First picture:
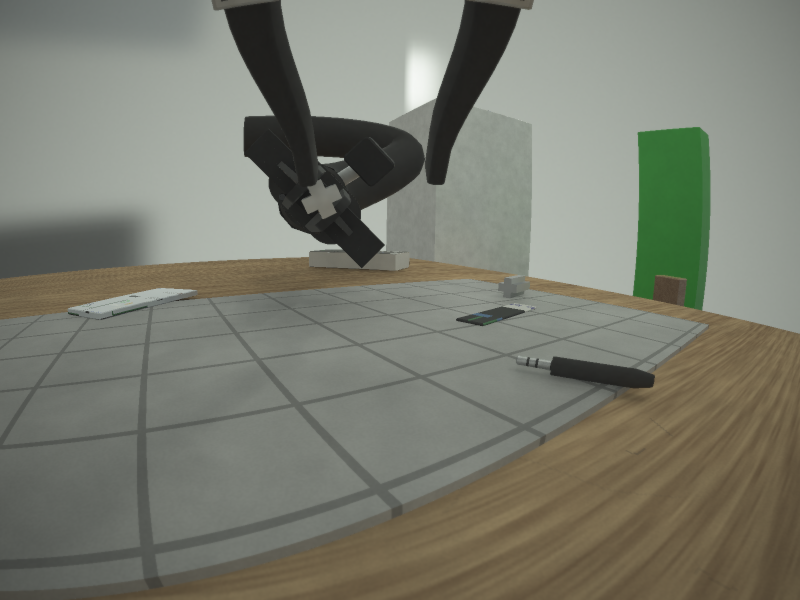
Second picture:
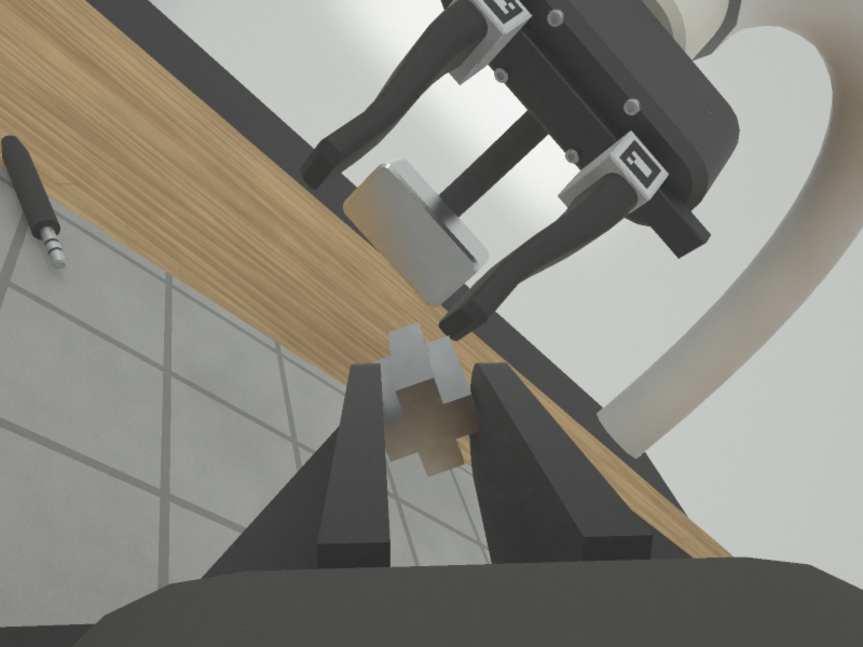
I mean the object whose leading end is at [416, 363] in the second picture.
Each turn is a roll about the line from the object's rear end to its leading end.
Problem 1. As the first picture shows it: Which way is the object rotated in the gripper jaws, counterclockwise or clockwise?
clockwise
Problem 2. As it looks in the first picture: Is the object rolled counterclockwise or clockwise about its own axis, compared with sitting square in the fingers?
clockwise
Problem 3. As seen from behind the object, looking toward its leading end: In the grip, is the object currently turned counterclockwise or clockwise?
counterclockwise
